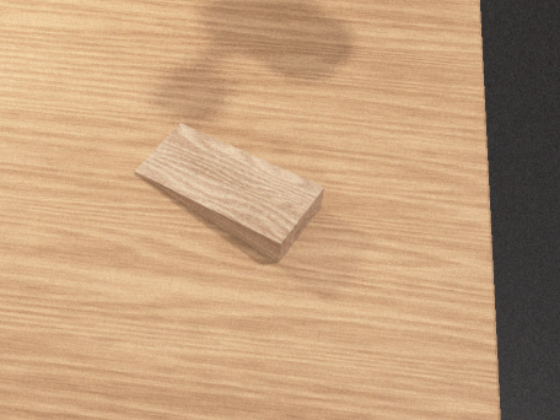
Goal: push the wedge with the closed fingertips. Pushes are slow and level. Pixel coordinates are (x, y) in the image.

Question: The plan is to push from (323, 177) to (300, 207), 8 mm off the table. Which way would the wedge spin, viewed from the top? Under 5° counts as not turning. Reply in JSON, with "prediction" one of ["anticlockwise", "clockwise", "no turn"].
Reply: {"prediction": "clockwise"}
